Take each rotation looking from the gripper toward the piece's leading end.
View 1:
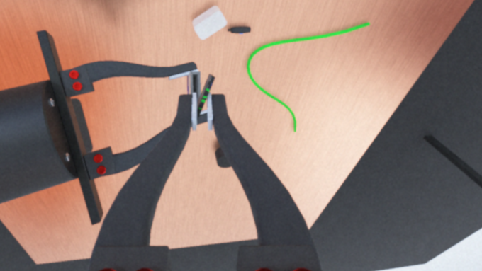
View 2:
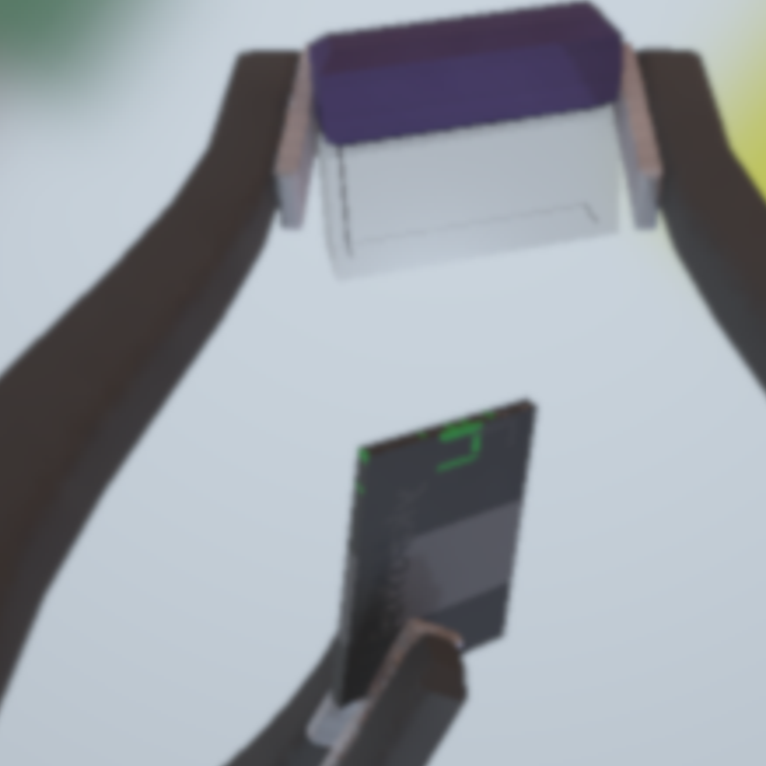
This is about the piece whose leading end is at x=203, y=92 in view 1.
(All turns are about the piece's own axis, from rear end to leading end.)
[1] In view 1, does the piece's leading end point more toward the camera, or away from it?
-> Away
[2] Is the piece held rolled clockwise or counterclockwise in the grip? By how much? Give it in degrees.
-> Clockwise, 23°
